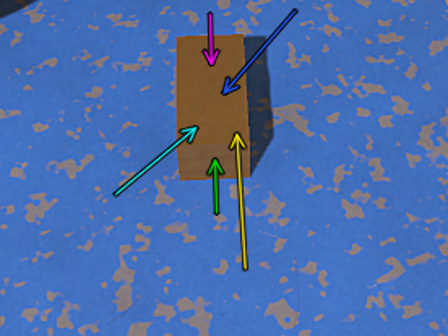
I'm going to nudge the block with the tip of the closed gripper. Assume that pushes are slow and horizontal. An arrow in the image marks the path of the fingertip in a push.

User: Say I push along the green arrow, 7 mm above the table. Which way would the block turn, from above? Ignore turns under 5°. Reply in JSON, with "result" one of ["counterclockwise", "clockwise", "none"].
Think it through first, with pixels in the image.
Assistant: The push goes from (216, 213) to (215, 160).
In the image, it goes mostly up.
The center of mass is at (212, 105). Projected to the push's height, it's at (212, 110).
The push's line passes through the center of mass.
Pushing up, through the center of mass, slides it with almost no turn.
Answer: {"result": "none"}
